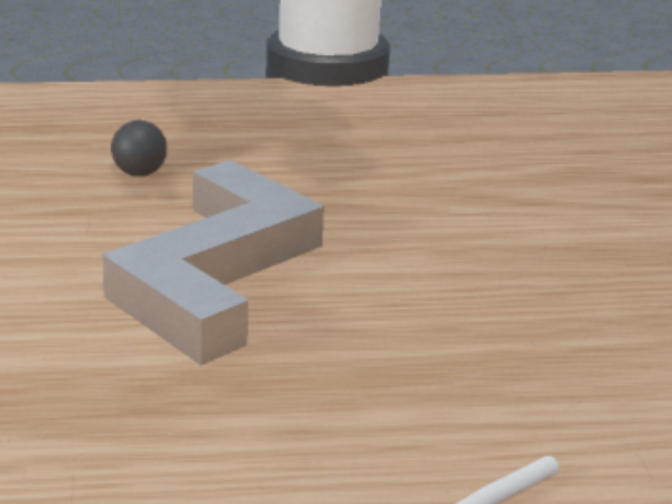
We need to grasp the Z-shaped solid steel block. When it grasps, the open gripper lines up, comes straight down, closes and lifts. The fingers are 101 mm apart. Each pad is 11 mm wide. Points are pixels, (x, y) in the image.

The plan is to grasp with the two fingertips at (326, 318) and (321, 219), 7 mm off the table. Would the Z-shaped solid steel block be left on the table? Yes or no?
Yes
